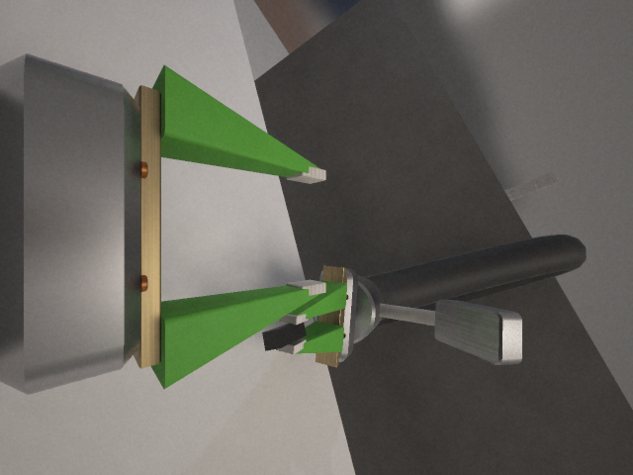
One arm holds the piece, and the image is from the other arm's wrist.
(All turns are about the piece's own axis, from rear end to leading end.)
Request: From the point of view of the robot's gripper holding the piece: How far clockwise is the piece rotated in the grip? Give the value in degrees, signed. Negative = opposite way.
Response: 20
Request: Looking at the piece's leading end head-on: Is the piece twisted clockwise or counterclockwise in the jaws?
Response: counterclockwise
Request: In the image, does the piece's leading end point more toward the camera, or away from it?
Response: toward
